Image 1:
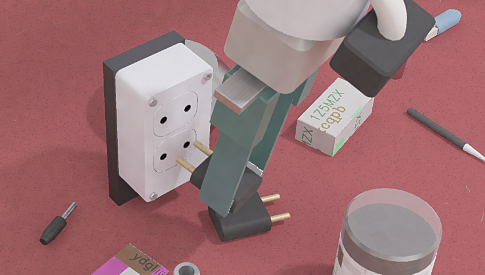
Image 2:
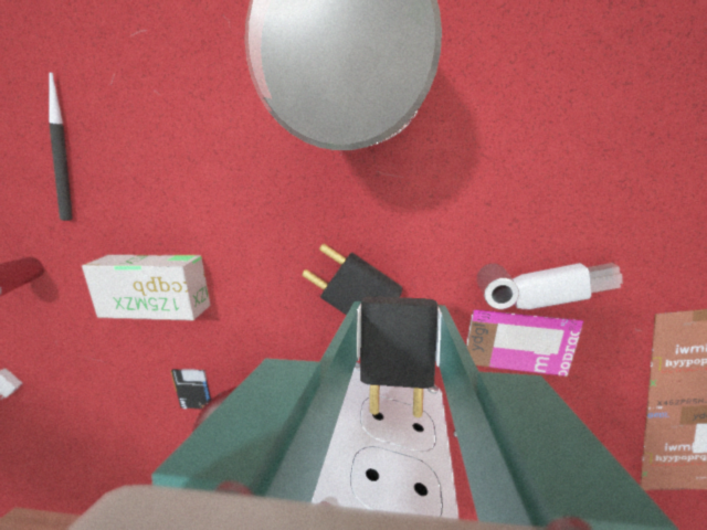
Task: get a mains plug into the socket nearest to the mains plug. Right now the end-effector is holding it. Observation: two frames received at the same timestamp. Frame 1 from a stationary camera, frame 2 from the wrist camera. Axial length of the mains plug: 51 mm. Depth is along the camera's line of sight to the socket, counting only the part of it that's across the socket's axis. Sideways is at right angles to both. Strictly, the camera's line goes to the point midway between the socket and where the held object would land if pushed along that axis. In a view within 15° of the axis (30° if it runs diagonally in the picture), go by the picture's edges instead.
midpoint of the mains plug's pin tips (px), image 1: (185, 150)
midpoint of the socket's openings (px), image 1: (175, 150)
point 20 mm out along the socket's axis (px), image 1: (194, 167)
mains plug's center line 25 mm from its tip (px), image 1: (215, 172)
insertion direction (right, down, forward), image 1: [-0.64, -0.55, 0.54]
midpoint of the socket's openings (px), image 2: (398, 421)
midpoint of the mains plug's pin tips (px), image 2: (395, 414)
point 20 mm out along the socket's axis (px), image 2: (410, 387)
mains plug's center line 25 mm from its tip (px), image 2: (397, 359)
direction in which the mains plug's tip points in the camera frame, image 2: [-0.01, 0.99, 0.14]
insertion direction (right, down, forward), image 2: [-0.24, 0.90, 0.36]
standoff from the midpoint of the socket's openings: 0.7 cm
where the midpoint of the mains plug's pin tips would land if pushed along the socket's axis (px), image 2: (391, 426)
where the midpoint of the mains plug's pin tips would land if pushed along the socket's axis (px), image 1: (179, 143)
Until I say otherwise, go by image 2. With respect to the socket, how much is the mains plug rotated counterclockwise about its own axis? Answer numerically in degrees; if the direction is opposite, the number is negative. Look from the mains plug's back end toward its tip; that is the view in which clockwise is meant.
-1.5
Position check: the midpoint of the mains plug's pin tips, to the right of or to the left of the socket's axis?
left
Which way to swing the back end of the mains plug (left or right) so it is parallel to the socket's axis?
right
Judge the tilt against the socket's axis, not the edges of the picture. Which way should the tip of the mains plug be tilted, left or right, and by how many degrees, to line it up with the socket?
Left, 16.8 degrees
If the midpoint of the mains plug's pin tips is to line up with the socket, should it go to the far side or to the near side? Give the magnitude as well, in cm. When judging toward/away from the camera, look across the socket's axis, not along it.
0.5 cm to the far side
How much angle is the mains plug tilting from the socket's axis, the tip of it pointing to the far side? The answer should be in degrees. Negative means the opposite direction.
-9.3
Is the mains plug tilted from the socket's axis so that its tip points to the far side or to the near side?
near side
